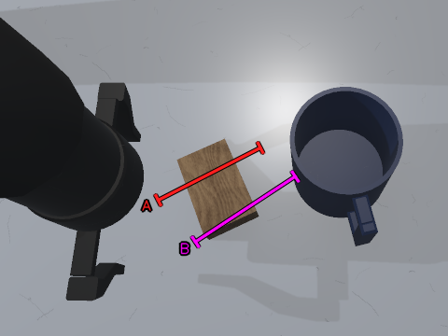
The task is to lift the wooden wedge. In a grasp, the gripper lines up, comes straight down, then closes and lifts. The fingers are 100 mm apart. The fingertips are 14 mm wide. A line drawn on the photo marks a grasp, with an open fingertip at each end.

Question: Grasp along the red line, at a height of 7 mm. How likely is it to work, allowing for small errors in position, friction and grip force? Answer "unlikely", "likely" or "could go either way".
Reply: likely
